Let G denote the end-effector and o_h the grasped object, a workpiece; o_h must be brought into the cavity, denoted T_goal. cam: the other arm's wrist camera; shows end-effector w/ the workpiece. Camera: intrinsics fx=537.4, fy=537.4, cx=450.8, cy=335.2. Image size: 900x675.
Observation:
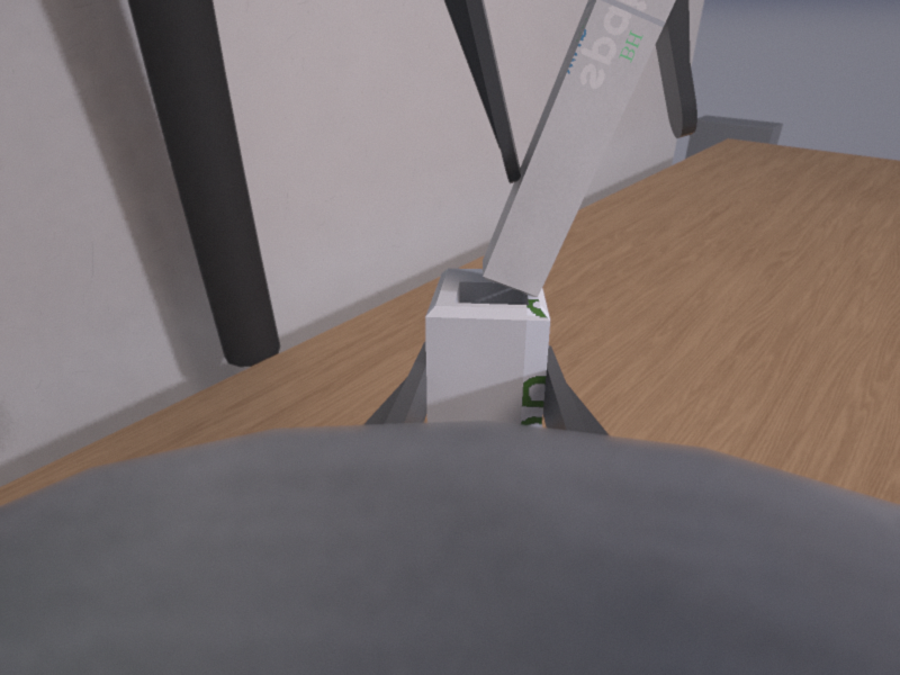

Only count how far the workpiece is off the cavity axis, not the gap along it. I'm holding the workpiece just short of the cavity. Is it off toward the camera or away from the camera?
It's off away from the camera.

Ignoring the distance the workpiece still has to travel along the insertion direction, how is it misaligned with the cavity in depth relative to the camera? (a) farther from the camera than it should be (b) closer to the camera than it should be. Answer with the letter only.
a

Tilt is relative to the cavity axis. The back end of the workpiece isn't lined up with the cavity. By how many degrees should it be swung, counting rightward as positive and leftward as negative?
-20.2°

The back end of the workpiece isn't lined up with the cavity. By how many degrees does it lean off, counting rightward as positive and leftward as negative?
+20.2°

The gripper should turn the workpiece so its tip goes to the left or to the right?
So the tip goes to the right.

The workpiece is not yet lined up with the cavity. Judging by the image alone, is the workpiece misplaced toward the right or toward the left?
Toward the right

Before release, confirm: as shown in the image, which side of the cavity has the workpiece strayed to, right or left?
Right
